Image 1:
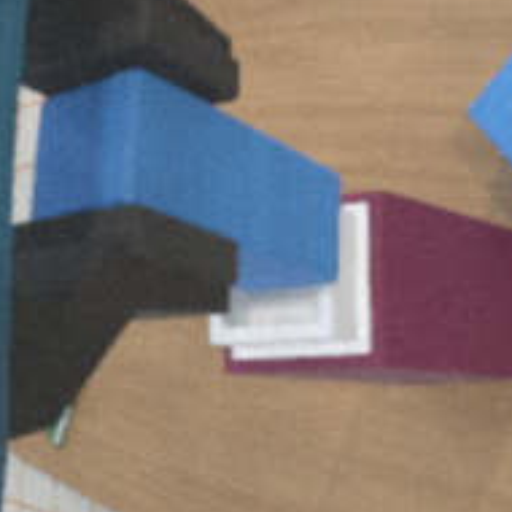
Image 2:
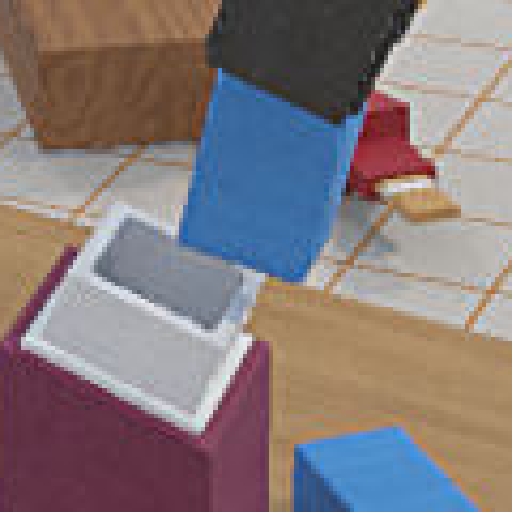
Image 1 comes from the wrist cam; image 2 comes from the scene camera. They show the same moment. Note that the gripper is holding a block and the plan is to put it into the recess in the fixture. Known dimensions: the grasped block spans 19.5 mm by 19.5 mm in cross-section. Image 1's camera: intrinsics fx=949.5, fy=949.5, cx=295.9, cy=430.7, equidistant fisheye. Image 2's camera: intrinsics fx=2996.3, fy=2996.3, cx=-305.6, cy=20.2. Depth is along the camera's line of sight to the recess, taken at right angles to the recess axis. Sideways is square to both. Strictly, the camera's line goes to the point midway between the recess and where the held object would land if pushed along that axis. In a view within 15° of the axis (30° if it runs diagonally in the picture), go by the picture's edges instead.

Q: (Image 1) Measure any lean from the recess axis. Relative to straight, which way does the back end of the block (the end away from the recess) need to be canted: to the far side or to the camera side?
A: Camera side
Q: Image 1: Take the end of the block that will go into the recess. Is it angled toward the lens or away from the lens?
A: Toward the lens
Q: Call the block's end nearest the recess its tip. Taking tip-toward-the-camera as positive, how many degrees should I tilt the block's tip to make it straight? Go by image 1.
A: -9 degrees
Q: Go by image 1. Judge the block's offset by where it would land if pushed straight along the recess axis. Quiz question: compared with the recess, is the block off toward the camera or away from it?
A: Toward it
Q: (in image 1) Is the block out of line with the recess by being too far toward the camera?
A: Yes
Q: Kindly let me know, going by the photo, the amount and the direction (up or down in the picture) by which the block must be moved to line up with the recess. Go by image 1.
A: Down, 8 mm
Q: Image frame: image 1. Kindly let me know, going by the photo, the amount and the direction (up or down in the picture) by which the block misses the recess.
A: Up, 8 mm
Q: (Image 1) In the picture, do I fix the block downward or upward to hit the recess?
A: Fix it downward in the picture.
